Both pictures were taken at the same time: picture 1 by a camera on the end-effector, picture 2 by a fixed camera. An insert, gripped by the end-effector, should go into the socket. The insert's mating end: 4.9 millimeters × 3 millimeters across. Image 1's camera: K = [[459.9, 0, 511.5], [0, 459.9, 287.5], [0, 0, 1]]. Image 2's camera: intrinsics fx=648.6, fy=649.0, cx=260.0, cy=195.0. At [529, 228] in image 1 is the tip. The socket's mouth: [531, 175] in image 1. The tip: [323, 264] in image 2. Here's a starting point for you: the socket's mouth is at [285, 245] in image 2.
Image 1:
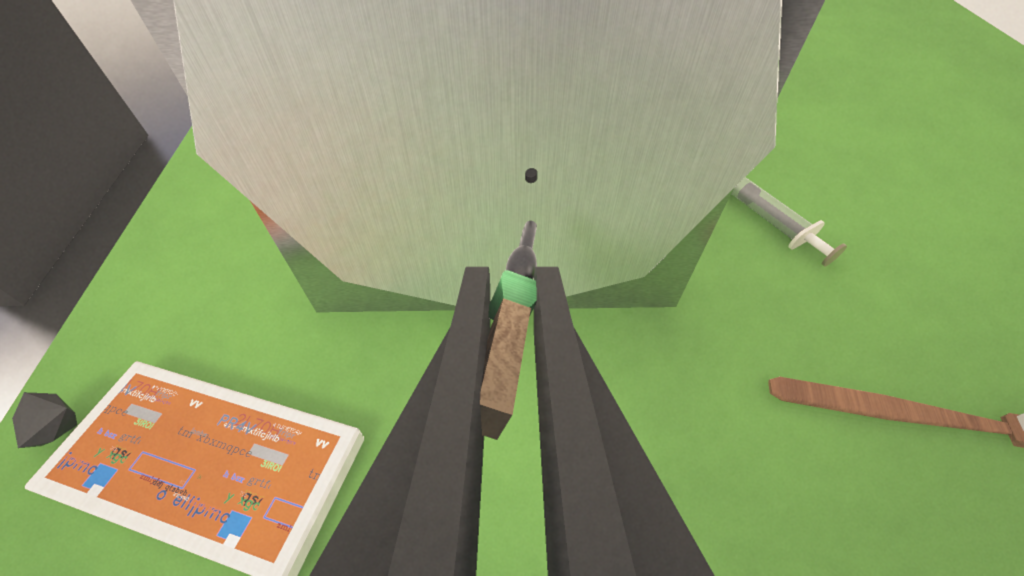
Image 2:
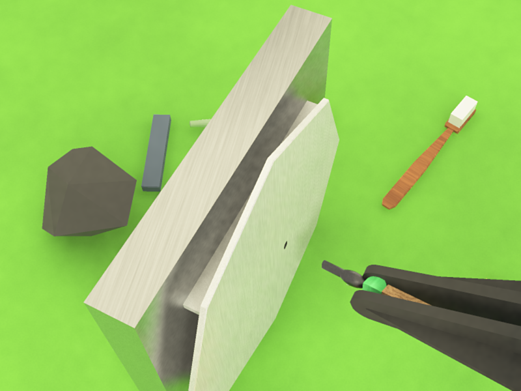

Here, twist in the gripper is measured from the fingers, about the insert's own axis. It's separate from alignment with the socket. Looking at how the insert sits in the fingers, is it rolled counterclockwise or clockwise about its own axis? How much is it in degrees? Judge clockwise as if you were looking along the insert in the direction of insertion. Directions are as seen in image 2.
clockwise, 19.0°

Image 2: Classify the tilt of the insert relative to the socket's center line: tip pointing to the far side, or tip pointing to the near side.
far side

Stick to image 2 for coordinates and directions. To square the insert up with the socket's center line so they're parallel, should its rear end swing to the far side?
yes

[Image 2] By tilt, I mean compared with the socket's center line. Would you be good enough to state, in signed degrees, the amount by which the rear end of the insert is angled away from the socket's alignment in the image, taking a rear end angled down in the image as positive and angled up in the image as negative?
+2.6°

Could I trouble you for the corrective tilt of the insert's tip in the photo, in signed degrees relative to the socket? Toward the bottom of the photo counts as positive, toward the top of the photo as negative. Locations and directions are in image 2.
+2.6°

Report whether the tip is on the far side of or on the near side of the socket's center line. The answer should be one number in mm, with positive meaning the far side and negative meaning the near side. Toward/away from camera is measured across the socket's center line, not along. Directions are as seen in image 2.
-1

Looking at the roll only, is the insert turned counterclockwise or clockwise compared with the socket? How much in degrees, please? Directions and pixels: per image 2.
clockwise, 18.2°

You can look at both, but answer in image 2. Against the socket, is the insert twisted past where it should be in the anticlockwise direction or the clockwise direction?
clockwise
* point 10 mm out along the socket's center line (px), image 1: [532, 199]
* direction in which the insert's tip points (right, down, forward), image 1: [0.14, -0.63, 0.77]
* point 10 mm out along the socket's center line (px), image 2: [303, 253]
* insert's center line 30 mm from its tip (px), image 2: [377, 290]
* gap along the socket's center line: 21 mm
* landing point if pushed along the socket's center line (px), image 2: [284, 247]
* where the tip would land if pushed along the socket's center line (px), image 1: [526, 175]
